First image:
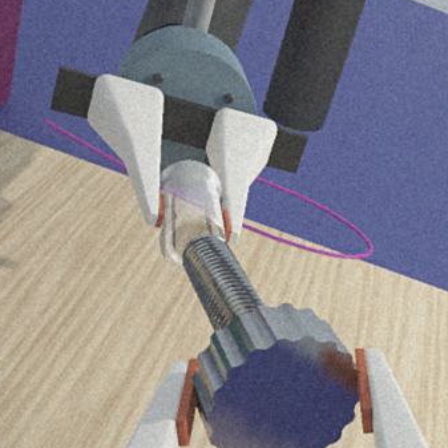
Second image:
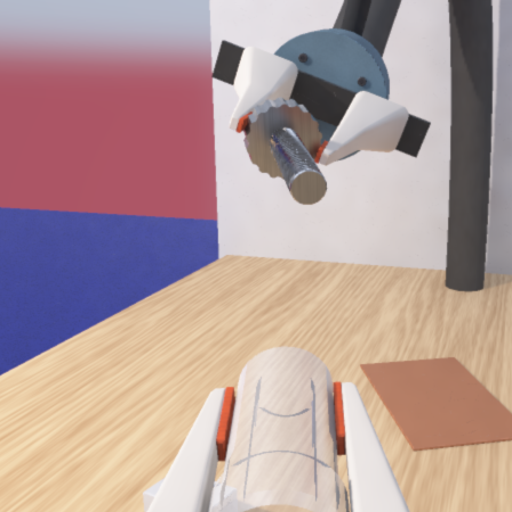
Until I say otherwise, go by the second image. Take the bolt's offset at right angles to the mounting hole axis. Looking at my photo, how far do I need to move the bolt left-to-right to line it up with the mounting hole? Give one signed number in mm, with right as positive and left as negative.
-4.7 mm
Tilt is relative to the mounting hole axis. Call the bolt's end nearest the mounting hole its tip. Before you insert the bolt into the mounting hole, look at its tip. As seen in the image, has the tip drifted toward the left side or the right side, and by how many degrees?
The right side, 10 degrees
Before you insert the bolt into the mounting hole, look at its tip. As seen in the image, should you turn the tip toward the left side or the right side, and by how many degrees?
The left side, 10 degrees
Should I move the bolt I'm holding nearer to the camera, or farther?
I should move it farther.
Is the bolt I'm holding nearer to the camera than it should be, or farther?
It's nearer than it should be.
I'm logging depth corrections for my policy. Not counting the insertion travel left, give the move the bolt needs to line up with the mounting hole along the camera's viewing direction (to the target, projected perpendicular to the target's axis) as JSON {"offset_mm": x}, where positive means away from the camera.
{"offset_mm": 28.0}
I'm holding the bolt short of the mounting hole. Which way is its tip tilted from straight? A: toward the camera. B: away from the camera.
B
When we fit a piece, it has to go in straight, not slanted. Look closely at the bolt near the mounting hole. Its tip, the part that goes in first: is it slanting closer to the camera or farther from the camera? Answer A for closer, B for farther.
B
